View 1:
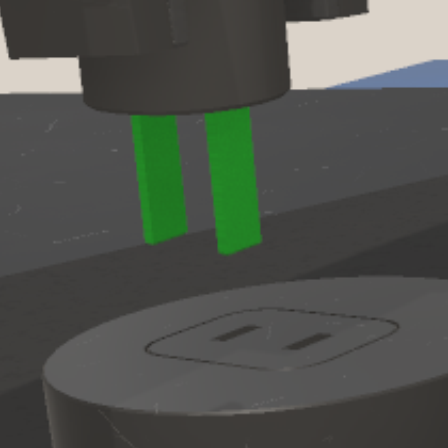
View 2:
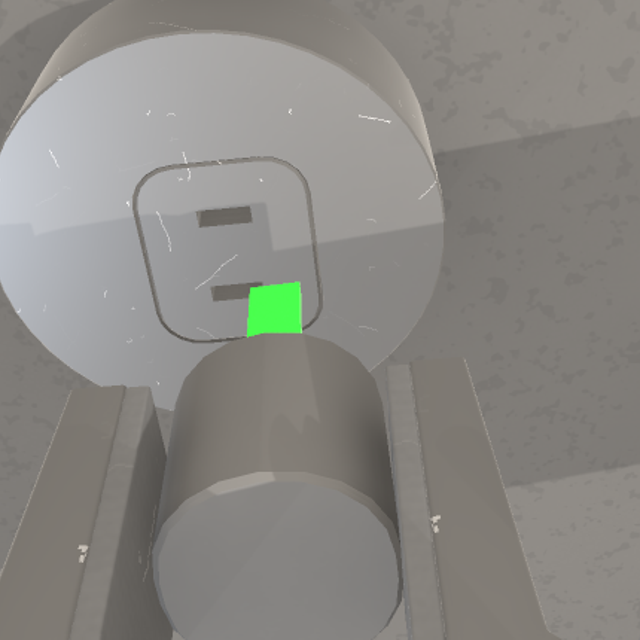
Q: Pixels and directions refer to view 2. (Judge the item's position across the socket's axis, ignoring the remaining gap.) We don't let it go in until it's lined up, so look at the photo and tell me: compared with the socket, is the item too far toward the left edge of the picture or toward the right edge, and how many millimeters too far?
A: Toward the right edge, 8 mm
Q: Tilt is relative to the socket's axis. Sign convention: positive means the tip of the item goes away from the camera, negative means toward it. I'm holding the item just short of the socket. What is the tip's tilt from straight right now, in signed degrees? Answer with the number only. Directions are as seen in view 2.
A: 3.3
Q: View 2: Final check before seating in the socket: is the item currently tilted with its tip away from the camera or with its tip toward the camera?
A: It is tilted with its tip 3.3° away from the camera.
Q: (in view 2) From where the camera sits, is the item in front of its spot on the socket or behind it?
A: behind
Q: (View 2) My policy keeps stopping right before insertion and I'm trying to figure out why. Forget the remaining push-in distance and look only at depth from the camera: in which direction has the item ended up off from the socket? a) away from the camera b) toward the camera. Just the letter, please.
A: a
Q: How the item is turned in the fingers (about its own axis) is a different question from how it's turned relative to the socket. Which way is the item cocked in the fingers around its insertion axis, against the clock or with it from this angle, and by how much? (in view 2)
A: Against the clock, 1.7°
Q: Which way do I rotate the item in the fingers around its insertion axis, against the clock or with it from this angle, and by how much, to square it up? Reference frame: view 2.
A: With the clock, 1.7°
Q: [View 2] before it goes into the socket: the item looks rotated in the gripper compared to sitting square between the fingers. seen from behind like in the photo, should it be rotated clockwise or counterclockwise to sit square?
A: clockwise
